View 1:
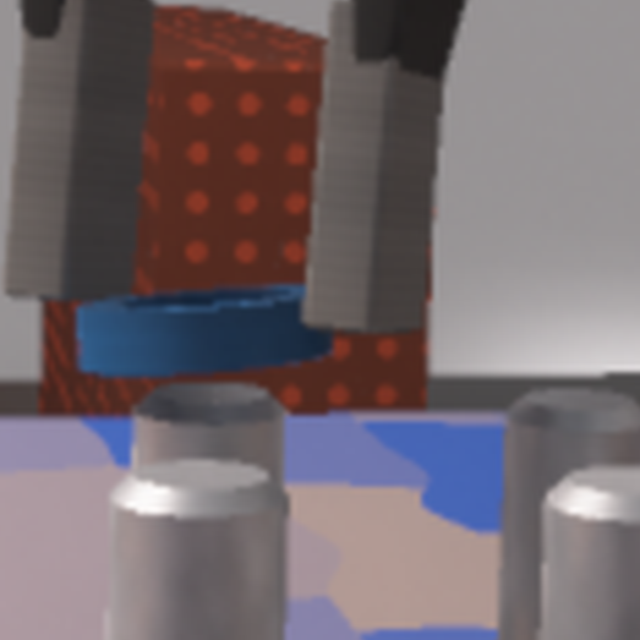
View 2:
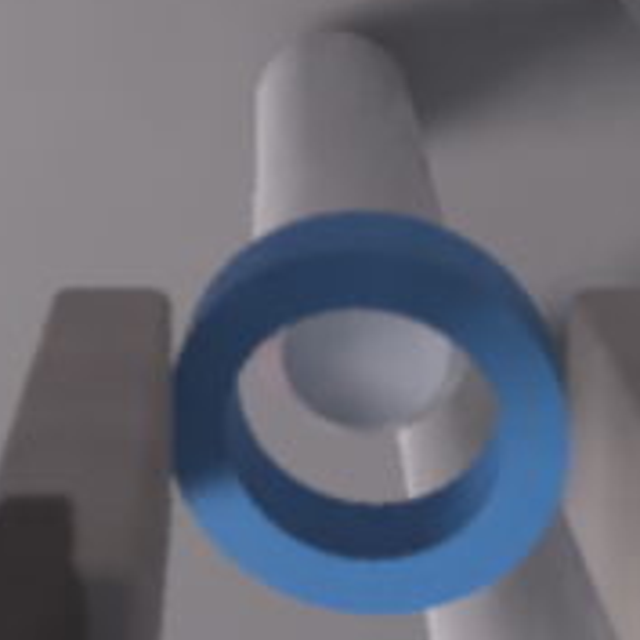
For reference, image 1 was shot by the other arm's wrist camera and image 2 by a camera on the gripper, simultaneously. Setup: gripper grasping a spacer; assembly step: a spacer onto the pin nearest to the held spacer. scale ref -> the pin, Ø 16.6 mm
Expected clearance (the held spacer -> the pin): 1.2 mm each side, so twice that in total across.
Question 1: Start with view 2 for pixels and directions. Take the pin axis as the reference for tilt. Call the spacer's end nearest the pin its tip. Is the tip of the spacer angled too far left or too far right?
Too far right

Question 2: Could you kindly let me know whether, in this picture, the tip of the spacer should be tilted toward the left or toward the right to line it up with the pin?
The tip should be tilted toward the left.

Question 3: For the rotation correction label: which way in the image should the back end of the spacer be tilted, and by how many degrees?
Right, 6°

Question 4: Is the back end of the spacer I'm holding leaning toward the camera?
Yes.

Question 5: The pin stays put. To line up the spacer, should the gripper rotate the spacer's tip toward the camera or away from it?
Rotate the tip 2° toward the camera.

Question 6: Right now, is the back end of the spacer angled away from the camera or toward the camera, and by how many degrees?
Toward the camera, 2 degrees
